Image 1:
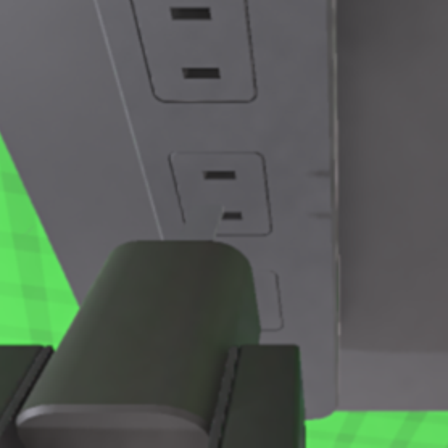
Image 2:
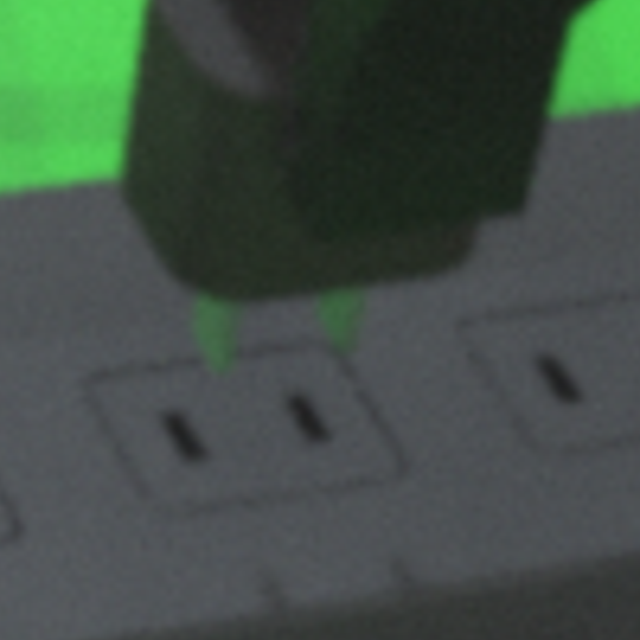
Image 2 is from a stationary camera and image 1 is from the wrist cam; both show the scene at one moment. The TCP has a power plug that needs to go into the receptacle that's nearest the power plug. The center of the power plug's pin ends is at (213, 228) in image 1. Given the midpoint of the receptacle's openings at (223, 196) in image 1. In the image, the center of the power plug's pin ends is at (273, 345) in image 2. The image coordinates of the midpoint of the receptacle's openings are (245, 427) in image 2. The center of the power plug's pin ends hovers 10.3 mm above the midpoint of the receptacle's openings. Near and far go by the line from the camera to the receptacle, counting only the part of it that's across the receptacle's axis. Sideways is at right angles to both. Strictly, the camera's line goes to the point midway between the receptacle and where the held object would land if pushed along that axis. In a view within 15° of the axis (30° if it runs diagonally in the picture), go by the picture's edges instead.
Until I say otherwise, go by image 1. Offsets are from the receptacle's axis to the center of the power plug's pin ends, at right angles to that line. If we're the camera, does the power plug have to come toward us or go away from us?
away from us

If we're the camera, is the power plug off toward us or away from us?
toward us

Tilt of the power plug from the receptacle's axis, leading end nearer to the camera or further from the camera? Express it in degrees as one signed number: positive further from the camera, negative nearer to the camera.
0
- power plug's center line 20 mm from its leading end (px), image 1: (181, 322)
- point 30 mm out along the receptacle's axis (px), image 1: (179, 324)
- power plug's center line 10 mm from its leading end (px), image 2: (288, 261)
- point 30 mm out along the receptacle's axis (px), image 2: (287, 175)
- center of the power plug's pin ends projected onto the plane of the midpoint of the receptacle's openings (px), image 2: (259, 430)
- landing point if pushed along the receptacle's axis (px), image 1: (225, 192)
